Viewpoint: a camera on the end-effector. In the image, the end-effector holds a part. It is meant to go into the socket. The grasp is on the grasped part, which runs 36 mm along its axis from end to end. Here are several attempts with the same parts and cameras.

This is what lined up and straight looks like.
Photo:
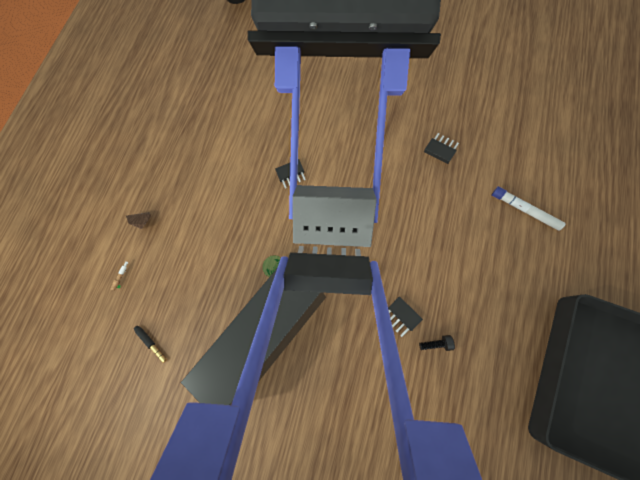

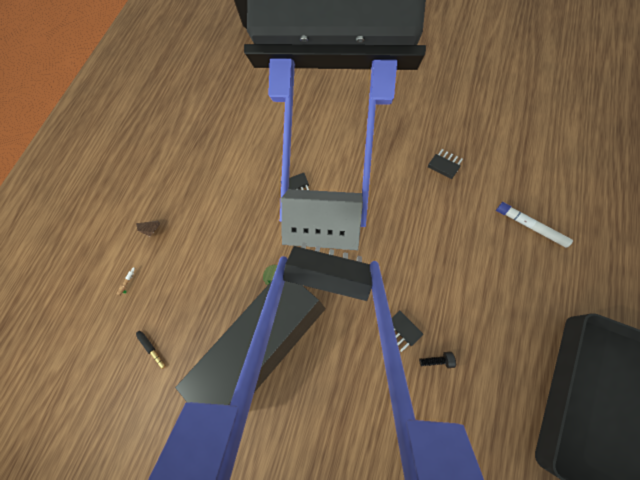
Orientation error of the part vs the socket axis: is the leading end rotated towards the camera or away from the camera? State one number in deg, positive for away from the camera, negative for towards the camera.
0
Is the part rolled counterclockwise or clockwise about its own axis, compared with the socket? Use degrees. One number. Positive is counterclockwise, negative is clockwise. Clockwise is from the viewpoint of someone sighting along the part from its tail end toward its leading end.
-10
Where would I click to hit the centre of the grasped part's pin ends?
(331, 251)

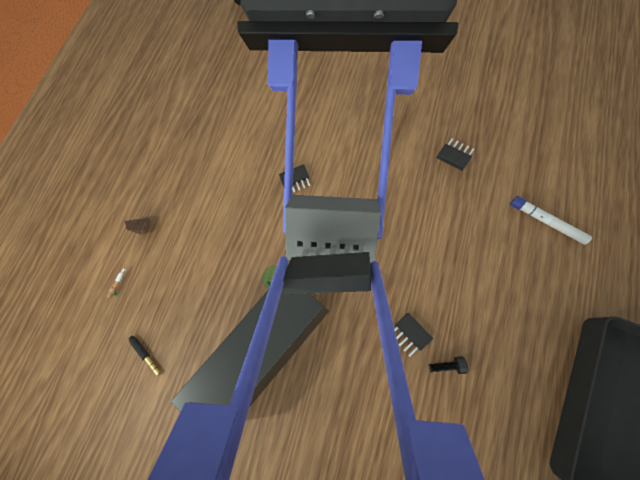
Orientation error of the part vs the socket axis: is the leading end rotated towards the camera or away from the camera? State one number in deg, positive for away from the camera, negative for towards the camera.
-2
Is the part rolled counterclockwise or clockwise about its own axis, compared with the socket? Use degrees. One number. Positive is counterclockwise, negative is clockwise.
11
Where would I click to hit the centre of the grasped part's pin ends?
(333, 249)

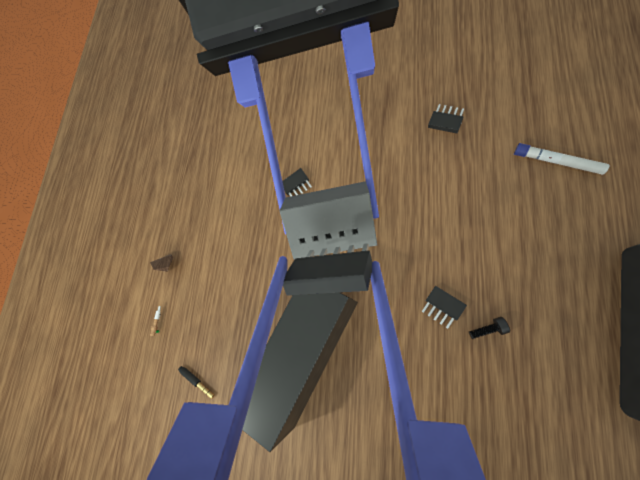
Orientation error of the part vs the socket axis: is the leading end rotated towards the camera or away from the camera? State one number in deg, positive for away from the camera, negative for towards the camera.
-2
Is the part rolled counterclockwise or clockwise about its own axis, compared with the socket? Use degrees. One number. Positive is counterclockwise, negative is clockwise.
3
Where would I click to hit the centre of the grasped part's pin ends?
(338, 248)

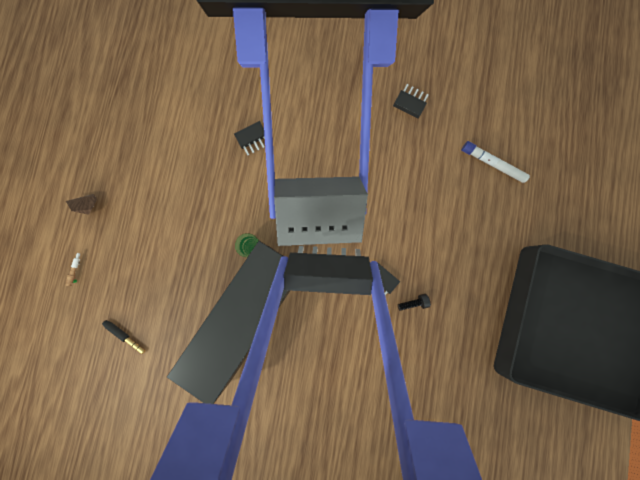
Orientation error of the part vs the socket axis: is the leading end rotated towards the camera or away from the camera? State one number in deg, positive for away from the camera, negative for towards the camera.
11
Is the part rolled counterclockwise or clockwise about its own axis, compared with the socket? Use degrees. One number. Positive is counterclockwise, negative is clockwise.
-1
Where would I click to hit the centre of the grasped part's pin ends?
(329, 249)

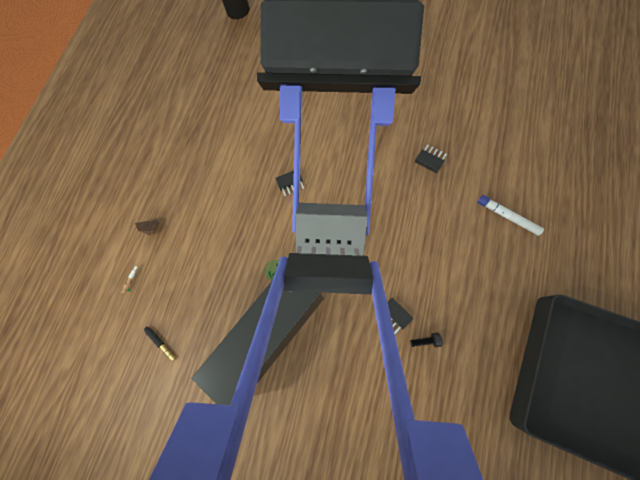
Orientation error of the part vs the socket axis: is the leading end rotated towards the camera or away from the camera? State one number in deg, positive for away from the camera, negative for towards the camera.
0
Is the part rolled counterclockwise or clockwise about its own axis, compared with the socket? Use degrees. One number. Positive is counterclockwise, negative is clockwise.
0
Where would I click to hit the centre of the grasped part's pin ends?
(328, 249)

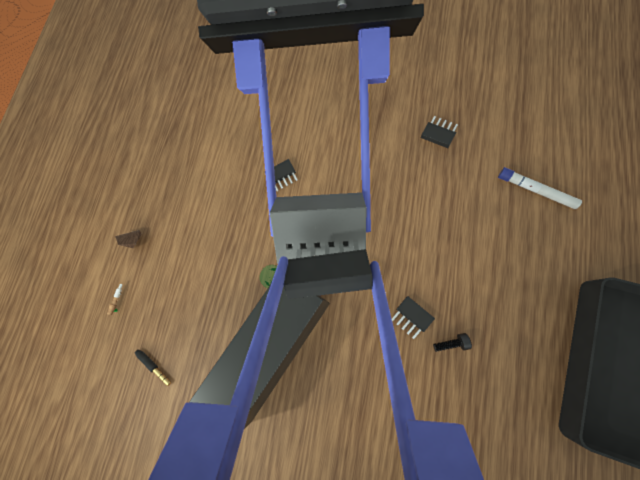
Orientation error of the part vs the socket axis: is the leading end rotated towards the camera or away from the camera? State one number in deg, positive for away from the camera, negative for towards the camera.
-2
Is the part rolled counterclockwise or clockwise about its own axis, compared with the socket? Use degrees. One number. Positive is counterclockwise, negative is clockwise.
5
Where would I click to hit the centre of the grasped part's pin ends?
(327, 247)

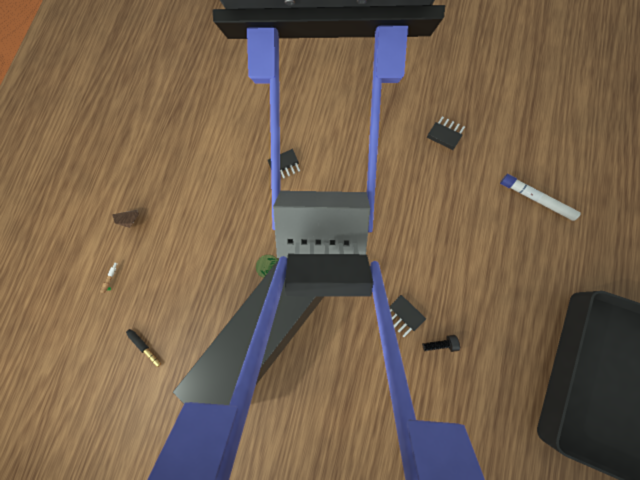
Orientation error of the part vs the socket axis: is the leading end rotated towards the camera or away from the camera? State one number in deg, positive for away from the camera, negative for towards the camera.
-6
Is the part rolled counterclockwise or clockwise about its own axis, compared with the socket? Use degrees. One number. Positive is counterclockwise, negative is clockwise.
-1
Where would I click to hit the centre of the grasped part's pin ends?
(326, 244)
